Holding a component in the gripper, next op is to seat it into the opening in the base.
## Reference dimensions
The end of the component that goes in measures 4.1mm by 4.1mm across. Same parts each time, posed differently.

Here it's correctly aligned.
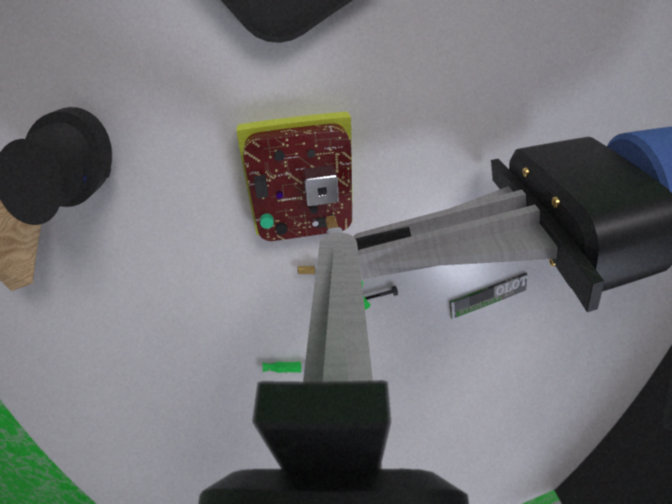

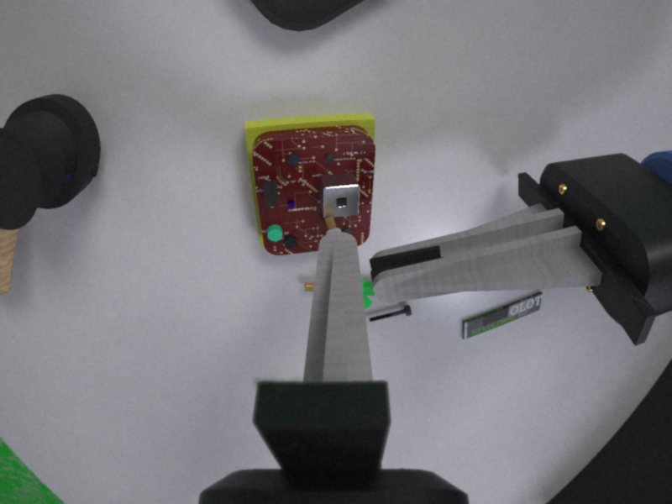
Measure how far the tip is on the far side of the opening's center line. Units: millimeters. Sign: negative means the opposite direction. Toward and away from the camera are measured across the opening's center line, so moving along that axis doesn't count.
7.0

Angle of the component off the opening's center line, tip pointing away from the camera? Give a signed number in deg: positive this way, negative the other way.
1

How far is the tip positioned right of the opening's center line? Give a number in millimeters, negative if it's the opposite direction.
-7.9
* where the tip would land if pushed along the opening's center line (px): [328, 219]

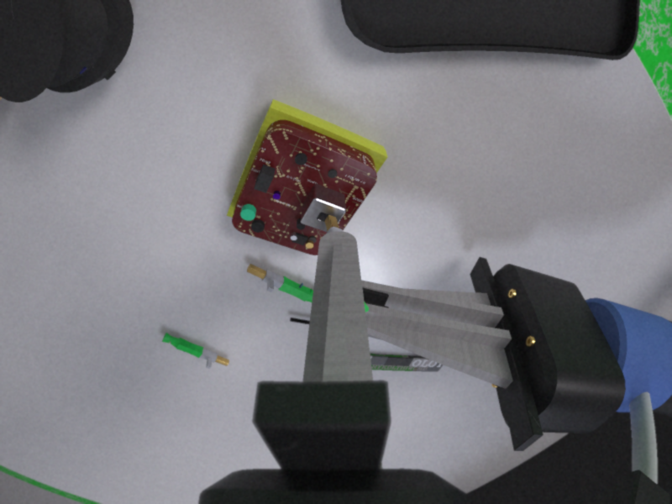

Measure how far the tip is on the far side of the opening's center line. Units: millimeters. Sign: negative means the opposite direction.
-0.5

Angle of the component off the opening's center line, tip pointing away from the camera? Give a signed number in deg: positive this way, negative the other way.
5

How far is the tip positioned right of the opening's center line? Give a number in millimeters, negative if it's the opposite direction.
3.3
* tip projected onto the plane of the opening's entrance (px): [330, 216]
